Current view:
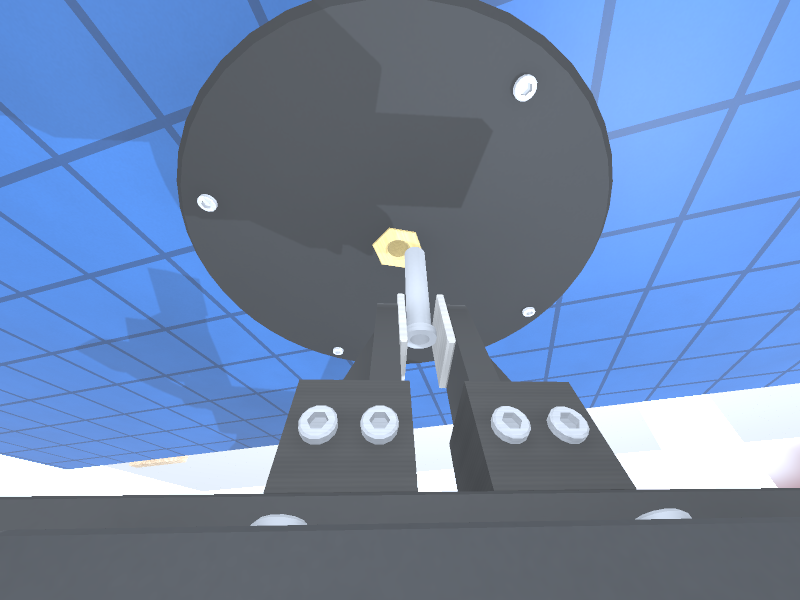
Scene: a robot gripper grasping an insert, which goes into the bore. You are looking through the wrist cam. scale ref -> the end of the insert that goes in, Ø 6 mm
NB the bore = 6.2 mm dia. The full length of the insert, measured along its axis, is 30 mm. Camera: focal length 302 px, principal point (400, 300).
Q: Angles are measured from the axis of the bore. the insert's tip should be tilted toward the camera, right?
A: no
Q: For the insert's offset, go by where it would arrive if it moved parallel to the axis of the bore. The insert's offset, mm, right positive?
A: 5 mm
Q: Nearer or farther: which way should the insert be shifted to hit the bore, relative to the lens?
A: Nearer
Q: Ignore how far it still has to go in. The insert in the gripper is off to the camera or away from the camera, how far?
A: Away from the camera, 1 mm.
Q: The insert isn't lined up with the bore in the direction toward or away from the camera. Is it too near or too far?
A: Too far
